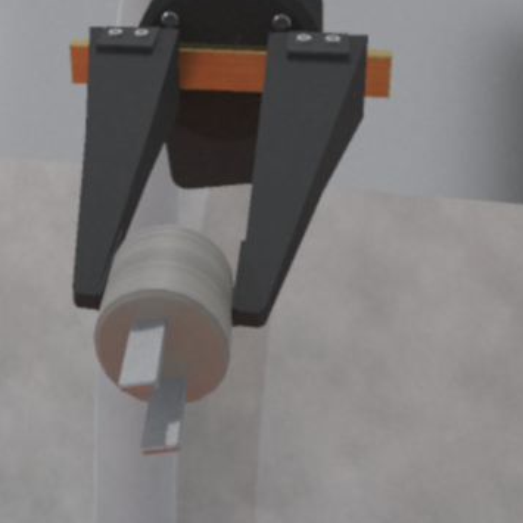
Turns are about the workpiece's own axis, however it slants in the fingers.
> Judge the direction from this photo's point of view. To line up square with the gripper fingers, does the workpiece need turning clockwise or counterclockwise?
Clockwise
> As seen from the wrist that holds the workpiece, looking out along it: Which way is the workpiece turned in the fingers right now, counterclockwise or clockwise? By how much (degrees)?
Clockwise, 15°
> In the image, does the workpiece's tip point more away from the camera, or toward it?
Toward
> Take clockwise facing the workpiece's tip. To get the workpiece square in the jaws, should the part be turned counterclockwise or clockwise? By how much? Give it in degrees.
Clockwise, 15°
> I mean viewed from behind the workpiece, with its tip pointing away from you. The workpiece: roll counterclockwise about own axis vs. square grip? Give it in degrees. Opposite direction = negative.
-15
